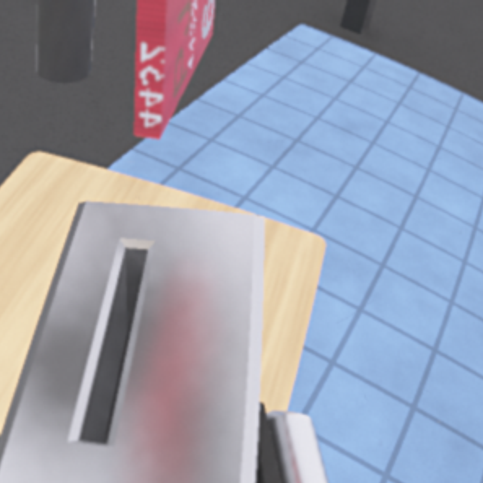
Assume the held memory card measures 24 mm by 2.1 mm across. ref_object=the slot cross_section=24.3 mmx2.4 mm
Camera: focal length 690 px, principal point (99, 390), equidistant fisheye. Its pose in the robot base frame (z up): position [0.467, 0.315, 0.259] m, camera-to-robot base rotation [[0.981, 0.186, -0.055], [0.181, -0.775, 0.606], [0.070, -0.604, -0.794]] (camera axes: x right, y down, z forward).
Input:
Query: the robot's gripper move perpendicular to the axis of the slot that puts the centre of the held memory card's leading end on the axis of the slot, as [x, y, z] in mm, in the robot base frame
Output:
[-3.6, -16.8, -0.4]
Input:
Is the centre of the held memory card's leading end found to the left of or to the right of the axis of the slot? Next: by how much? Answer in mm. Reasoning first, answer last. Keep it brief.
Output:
Leading end at (179, 78), slot at (117, 327)
Gap along the axis ≈ 16.7 mm
Pushed straight in, it lands at (176, 219)
Its miss has a component of 58.7 px to the right
Scale that way ≈ 10.19 px/mm
Offset = 58.7 / 10.19 = 5.8 mm
=> Right, 5.8 mm
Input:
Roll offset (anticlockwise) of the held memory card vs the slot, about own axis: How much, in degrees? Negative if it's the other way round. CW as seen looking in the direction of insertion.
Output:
-7
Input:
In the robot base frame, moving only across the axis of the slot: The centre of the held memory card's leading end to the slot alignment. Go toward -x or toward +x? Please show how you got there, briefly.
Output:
Move to the right ≈ -5.8 mm, along [0.98, 0.13, 0.12]
Move away from the viewer ≈ -16.2 mm, along [-0.13, 0.99, -0.02]
x: -5.8 × 0.98 + -16.2 × -0.13 = -3.6 mm
=> -x
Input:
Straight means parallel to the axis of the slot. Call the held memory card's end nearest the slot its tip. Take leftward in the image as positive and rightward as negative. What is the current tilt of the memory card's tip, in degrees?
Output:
2°
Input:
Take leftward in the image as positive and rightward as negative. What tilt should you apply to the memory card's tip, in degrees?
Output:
-2°
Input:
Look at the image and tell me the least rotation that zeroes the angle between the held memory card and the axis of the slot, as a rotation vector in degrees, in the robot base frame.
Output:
[0, -2, 0]
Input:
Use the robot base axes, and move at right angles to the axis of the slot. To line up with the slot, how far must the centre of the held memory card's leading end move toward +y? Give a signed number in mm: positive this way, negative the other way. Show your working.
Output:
Move to the right ≈ -5.8 mm, along [0.98, 0.13, 0.12]
Move away from the viewer ≈ -16.2 mm, along [-0.13, 0.99, -0.02]
y: -5.8 × 0.13 + -16.2 × 0.99 = -16.8 mm
=> -16.8
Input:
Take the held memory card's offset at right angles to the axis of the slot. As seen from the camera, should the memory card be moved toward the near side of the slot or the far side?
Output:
near
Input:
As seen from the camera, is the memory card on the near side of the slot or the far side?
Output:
far
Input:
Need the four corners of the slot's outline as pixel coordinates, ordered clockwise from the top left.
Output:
(124, 242), (148, 244), (107, 439), (77, 435)
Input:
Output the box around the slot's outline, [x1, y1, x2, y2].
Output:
[77, 242, 148, 439]
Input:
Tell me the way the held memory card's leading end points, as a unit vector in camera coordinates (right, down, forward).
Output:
[0.01, 0.62, 0.78]
